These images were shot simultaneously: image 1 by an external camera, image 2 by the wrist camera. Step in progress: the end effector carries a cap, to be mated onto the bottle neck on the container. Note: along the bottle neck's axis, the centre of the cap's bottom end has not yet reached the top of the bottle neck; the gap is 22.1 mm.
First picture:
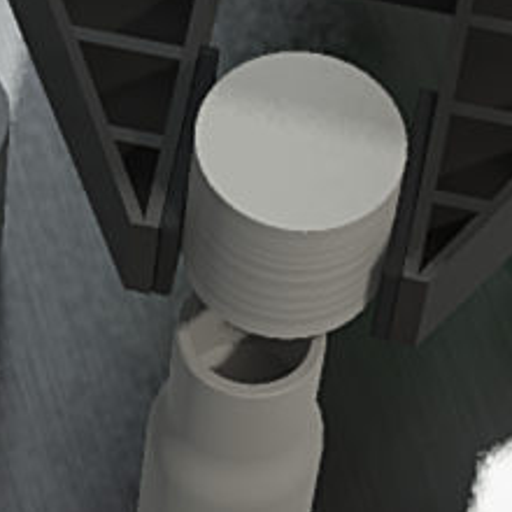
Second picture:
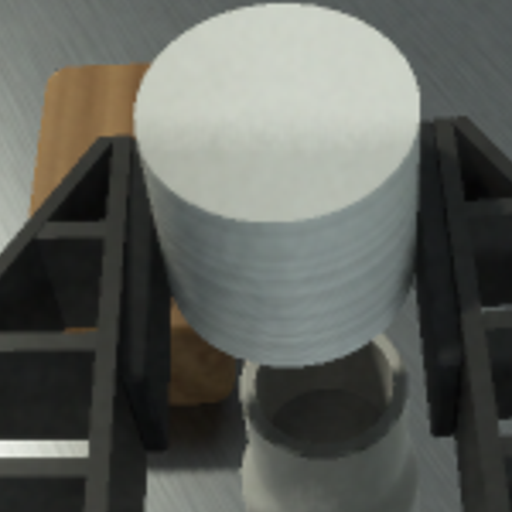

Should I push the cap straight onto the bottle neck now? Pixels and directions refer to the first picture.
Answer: Not yet. Move the cap 2.3 mm left and 2.0 mm away from the camera. Then push it straight on.

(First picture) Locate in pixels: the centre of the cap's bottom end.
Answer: x=283, y=251

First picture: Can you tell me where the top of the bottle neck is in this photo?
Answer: x=251, y=331

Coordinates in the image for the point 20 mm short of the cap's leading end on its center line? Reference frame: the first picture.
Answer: x=298, y=158

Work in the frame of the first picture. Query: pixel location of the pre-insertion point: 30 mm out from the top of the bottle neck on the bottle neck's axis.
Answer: x=271, y=198

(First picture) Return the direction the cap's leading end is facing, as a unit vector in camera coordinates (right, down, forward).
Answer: [-0.06, 0.43, 0.90]

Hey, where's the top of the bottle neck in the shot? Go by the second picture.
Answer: x=324, y=382

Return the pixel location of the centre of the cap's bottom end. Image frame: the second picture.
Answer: x=291, y=261

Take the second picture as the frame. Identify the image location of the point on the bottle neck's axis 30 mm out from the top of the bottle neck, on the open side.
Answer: x=313, y=229

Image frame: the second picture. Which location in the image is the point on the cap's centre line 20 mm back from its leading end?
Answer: x=279, y=133

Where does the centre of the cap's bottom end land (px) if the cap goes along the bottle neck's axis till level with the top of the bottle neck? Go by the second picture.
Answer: x=301, y=369

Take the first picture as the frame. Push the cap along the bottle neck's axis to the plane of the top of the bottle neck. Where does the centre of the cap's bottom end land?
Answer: x=267, y=347

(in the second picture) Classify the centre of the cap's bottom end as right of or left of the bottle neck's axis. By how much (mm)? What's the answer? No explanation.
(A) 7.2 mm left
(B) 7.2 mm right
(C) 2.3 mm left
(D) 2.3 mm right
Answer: C
